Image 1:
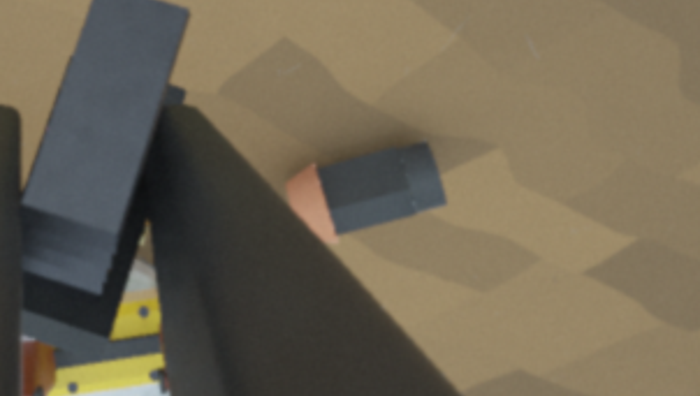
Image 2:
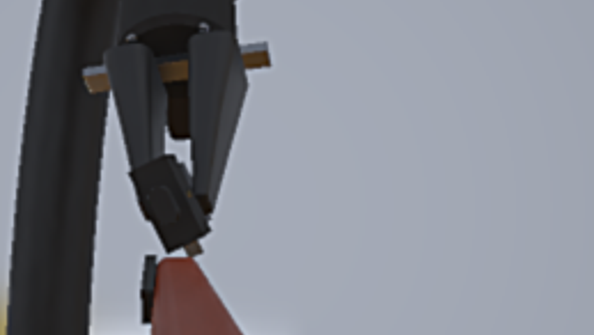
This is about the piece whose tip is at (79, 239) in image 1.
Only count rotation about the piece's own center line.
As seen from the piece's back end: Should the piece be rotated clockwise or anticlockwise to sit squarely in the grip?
Anticlockwise

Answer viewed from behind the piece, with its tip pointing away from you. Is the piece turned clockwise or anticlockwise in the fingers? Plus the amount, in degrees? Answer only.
Clockwise, 18.6°

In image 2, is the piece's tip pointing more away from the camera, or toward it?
Toward

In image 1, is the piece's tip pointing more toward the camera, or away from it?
Away

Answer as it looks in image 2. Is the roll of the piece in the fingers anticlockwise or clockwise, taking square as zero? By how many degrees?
Anticlockwise, 18.6°
